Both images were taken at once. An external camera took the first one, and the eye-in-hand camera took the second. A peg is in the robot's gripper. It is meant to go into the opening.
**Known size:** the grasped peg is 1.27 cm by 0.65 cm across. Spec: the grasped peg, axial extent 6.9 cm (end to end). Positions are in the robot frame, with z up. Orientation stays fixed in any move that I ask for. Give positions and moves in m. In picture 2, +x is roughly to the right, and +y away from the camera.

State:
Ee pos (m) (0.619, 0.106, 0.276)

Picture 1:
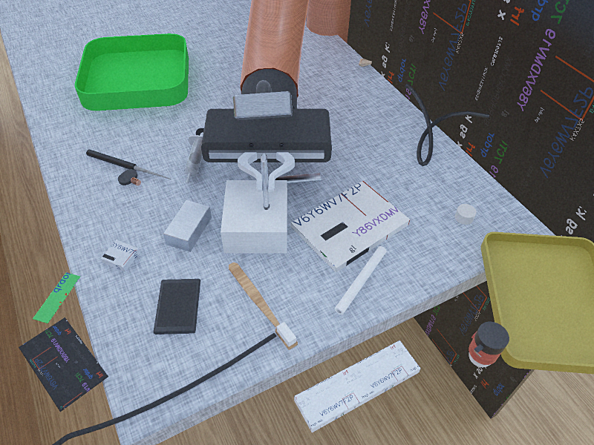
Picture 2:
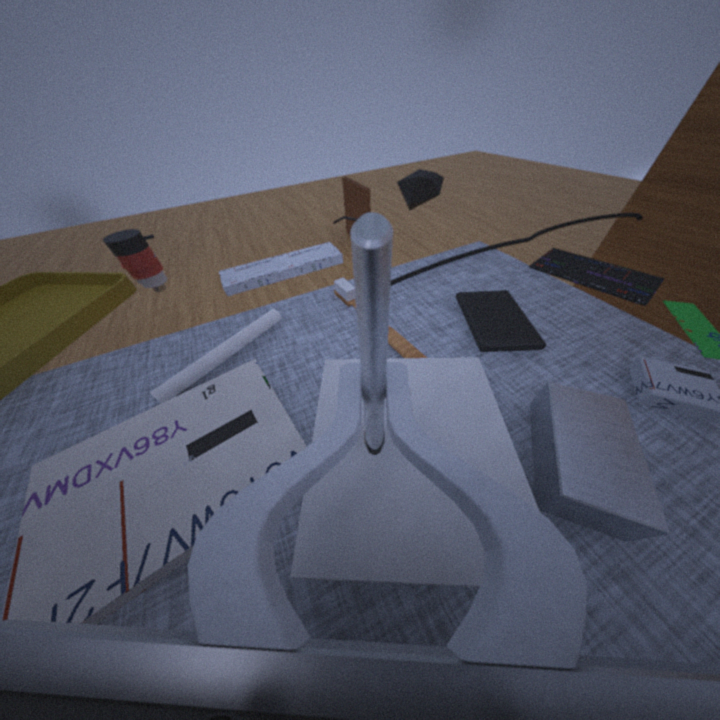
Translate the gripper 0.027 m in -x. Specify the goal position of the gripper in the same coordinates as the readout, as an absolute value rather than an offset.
(0.592, 0.106, 0.276)

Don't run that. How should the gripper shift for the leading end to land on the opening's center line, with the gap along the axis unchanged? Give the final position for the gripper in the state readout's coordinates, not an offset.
(0.619, 0.106, 0.276)
